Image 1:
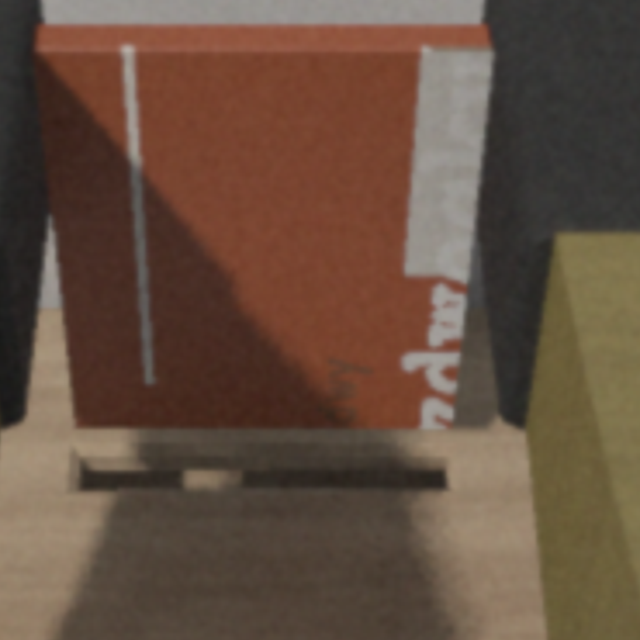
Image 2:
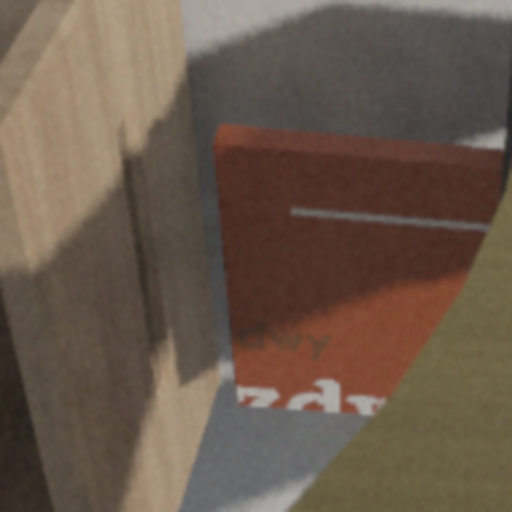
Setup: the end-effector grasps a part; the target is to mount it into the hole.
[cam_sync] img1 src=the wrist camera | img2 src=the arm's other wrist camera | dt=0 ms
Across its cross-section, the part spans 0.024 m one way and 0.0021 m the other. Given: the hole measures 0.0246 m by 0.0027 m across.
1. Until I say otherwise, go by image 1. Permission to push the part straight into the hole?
Yes. It's lined up and straight, so guide it straight in.
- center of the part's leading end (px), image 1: [262, 417]
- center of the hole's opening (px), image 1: [263, 467]
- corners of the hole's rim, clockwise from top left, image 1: [79, 451], [447, 450], [450, 483], [76, 484]
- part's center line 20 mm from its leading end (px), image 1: [262, 197]
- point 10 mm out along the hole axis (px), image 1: [262, 374]
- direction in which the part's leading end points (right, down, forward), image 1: [0.00, 0.74, 0.67]
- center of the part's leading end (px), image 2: [227, 274]
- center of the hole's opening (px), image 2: [148, 267]
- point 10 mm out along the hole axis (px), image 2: [294, 281]
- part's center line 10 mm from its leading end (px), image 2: [373, 286]
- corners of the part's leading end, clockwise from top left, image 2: [218, 123], [241, 384], [235, 404], [212, 143]
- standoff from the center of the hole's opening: 0.5 cm
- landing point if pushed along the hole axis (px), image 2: [148, 267]
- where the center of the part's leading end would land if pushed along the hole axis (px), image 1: [263, 466]
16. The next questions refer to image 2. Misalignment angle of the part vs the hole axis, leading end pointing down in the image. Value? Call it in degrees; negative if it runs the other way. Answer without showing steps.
1
